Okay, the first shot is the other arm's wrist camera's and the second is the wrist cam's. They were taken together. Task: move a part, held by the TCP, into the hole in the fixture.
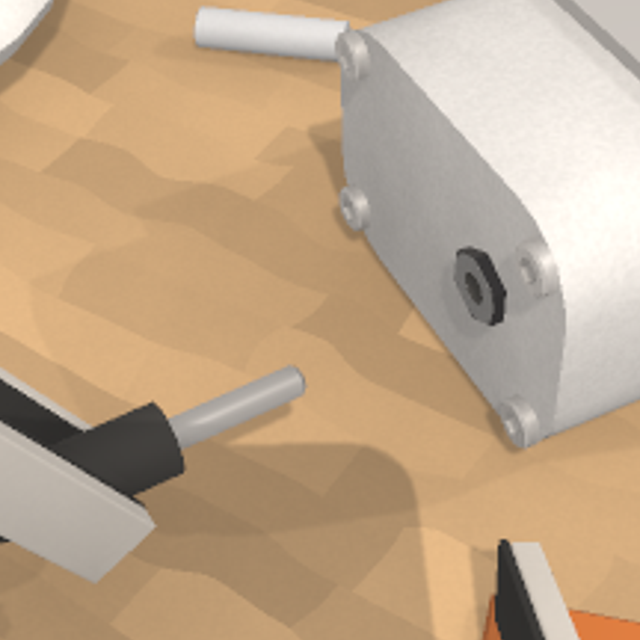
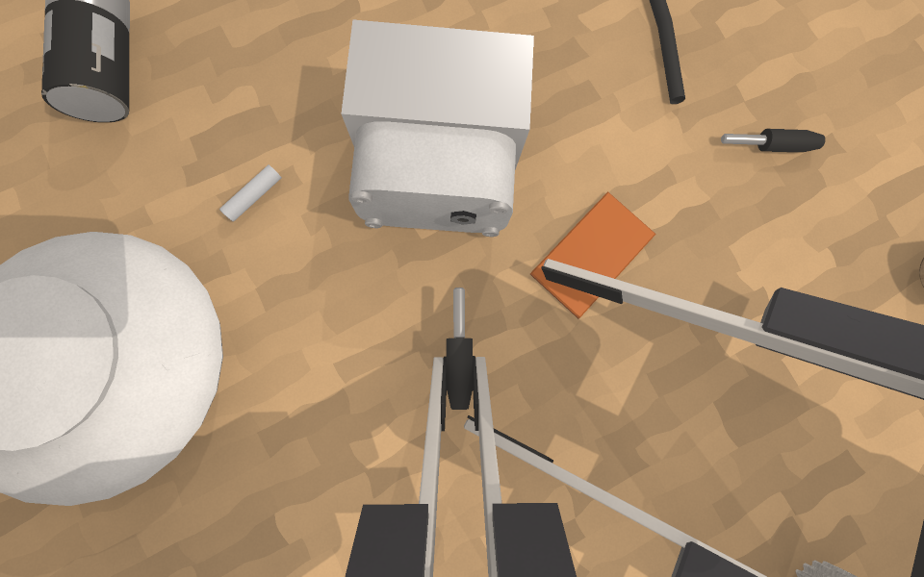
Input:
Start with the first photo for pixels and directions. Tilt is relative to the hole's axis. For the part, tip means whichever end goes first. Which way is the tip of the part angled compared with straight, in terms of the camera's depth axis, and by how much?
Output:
Away from the camera, 3°
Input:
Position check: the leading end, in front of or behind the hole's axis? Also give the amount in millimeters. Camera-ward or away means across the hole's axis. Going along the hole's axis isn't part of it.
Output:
3 mm behind
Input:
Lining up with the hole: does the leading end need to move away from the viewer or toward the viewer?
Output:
toward
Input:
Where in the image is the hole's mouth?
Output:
(473, 288)
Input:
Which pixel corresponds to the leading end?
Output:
(300, 378)
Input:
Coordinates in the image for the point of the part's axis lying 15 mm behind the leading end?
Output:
(189, 427)
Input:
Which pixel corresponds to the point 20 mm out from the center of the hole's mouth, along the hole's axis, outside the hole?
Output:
(327, 344)
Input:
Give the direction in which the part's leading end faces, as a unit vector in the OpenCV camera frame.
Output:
[0.88, -0.38, 0.29]
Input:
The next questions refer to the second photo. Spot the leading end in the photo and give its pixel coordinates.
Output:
(459, 288)
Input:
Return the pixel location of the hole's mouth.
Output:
(463, 220)
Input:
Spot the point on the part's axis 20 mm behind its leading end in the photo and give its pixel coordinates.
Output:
(459, 344)
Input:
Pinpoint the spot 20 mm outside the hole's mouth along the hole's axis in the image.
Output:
(459, 275)
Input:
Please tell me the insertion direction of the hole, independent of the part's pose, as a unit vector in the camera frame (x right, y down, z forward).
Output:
[0.07, -0.98, 0.18]
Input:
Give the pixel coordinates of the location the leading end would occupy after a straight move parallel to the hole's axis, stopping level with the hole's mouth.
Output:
(463, 223)
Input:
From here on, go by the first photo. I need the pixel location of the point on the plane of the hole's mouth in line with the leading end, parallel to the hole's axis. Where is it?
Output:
(473, 311)
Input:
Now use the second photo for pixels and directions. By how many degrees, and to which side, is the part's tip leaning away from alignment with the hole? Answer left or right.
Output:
4 degrees, left
